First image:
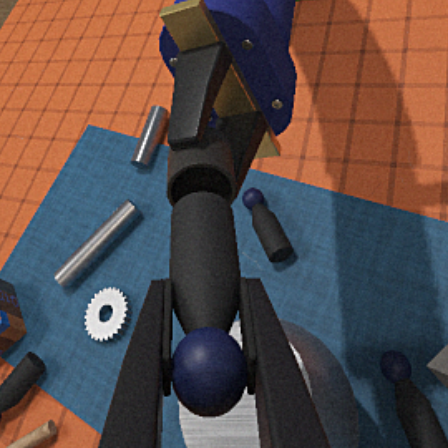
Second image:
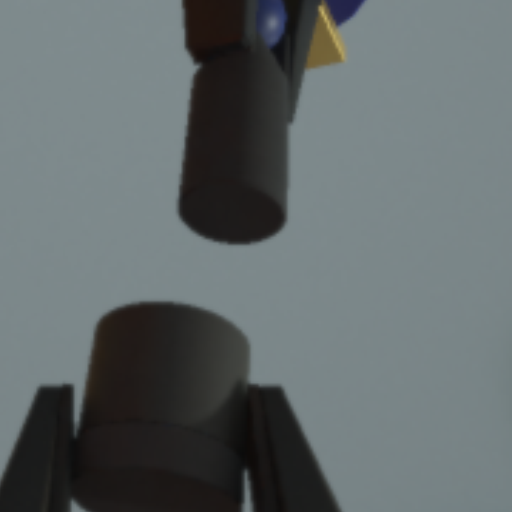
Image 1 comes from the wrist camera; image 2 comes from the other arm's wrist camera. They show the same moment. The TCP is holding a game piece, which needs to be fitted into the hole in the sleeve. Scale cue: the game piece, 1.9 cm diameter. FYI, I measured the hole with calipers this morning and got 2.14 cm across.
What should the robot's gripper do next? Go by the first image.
Shift the game piece 8.6 mm away from the viewer. Then guide it straight in.

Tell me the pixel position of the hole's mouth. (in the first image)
(201, 191)

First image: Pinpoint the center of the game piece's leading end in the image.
(202, 215)

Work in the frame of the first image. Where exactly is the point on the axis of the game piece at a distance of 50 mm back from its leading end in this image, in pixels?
(209, 373)

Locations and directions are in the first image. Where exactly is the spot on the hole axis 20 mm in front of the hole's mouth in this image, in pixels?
(203, 232)

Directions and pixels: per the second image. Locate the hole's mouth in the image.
(172, 340)

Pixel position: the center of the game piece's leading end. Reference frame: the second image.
(231, 215)

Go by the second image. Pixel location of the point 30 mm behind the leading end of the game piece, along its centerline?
(240, 85)

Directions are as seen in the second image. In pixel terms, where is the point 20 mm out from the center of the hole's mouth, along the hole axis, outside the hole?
(184, 231)

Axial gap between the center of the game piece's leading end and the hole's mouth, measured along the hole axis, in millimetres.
22.1 mm

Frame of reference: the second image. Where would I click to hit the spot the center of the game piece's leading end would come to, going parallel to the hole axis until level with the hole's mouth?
(223, 336)

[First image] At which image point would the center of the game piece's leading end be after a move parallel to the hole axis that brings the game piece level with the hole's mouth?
(200, 171)
